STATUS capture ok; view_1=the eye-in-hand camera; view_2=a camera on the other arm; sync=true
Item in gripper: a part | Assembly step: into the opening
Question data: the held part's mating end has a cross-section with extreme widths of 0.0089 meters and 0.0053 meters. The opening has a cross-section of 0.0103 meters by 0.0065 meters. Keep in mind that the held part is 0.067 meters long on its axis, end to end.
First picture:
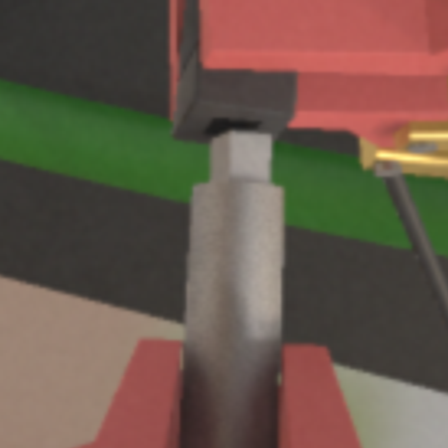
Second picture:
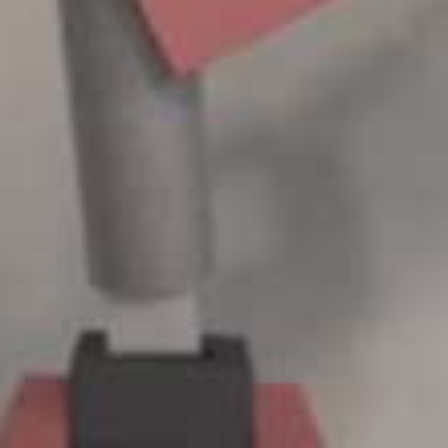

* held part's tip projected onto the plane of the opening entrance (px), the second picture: [159, 352]
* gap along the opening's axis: 0.8 mm
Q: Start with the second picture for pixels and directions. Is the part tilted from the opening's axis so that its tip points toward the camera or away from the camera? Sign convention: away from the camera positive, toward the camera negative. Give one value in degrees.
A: 4
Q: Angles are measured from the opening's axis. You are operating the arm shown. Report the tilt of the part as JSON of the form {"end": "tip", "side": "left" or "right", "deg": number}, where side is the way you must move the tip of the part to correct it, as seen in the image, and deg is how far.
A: {"end": "tip", "side": "left", "deg": 7}
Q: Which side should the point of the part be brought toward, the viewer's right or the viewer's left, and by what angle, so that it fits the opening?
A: The viewer's left, 7°
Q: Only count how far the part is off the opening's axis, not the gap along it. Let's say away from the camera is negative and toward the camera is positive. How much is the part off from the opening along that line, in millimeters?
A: +1.3 mm
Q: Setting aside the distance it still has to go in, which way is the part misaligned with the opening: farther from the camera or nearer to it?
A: Nearer
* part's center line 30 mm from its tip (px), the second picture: [130, 39]
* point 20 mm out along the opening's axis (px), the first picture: [219, 276]
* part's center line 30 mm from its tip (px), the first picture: [231, 364]
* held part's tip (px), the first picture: [239, 136]
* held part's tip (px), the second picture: [160, 343]
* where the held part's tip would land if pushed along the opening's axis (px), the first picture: [240, 131]
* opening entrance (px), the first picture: [230, 129]
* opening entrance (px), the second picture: [162, 348]
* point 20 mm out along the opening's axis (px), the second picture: [168, 148]
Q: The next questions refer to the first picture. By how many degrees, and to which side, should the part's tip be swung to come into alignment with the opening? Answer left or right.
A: 2 degrees, right
